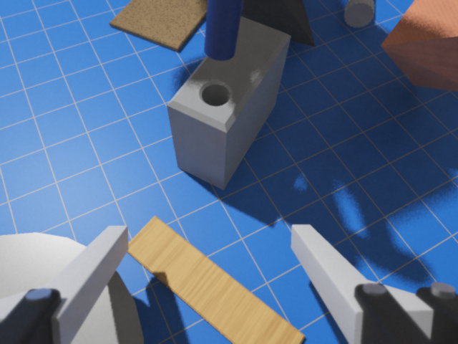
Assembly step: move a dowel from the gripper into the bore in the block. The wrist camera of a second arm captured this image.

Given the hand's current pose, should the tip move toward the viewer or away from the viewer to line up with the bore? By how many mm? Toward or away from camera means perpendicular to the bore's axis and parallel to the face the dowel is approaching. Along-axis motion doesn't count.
0.5 mm away
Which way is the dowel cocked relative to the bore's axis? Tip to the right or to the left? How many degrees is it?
5° left
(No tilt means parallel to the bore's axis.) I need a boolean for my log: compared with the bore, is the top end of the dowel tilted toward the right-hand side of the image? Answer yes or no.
yes
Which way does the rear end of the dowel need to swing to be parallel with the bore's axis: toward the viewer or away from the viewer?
Toward
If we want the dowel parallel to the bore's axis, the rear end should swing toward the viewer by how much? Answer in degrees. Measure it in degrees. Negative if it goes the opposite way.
7
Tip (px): [219, 51]
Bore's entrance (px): [215, 93]
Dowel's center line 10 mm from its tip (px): [222, 22]
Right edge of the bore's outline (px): [230, 93]
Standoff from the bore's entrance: 20.5 mm
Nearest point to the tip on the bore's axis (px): [216, 49]
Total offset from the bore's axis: 1.2 mm
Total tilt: 8°
